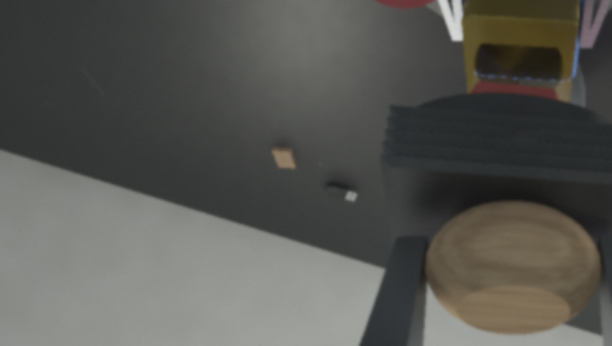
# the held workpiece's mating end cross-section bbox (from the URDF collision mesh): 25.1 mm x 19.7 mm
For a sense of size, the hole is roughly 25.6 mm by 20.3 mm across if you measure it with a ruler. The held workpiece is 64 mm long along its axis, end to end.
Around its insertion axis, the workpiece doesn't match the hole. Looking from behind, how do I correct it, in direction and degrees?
Counter-clockwise by 6.3°
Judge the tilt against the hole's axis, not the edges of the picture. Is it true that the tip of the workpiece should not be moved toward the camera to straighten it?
No
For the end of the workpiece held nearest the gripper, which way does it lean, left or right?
right
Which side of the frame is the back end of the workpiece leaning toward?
Right
